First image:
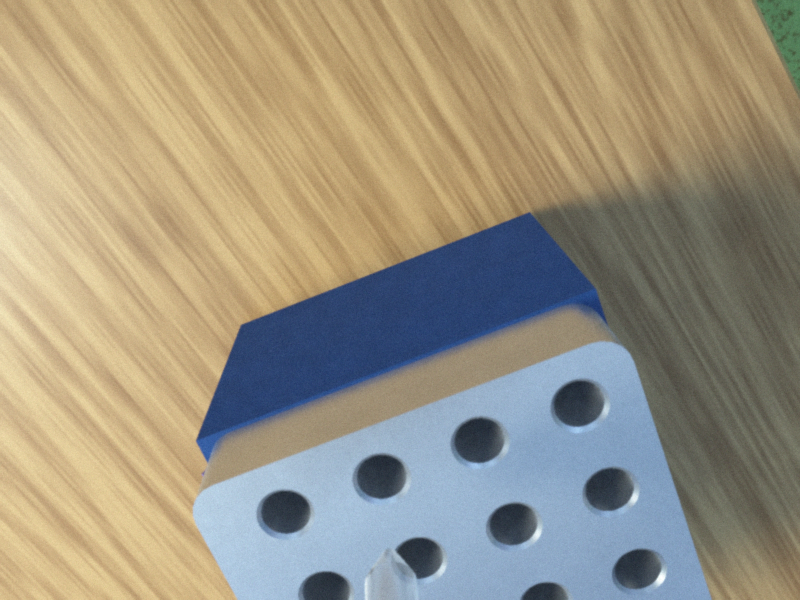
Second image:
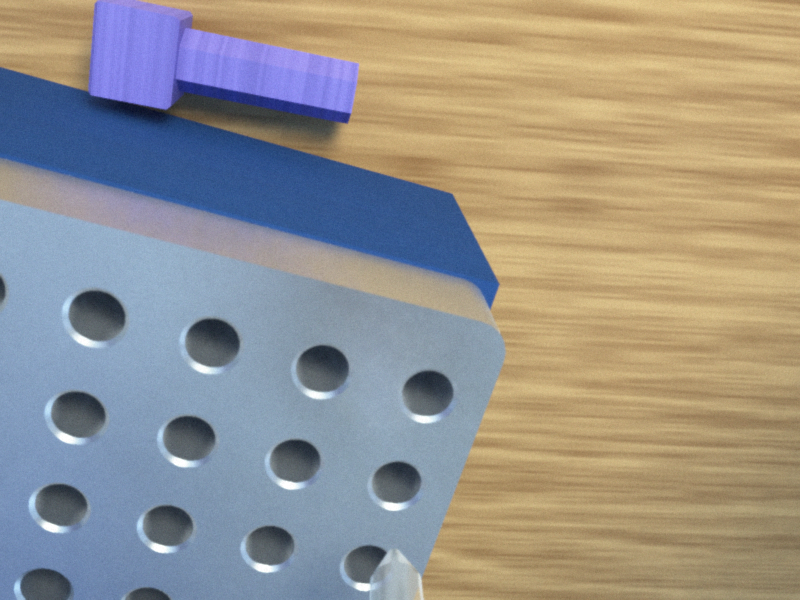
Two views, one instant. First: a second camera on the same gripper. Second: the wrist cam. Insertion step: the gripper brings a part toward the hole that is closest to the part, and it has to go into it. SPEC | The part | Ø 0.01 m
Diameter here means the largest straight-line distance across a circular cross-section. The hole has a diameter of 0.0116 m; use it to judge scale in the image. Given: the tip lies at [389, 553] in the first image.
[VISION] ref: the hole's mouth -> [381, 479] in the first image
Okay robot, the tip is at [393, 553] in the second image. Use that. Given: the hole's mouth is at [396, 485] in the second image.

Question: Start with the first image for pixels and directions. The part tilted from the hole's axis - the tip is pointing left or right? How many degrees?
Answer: 0.0°

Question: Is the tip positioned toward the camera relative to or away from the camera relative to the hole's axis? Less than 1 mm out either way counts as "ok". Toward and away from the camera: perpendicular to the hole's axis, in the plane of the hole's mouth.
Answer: Away
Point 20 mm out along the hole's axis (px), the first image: [384, 529]
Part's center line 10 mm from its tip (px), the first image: [391, 586]
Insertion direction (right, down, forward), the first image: [-0.04, -0.32, 0.95]
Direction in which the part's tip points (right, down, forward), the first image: [-0.05, -0.35, 0.93]
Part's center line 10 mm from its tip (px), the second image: [395, 586]
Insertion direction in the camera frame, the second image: [-0.08, -0.37, 0.93]
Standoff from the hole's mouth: 25.1 mm
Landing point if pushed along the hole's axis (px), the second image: [386, 483]
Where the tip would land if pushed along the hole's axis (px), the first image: [386, 488]
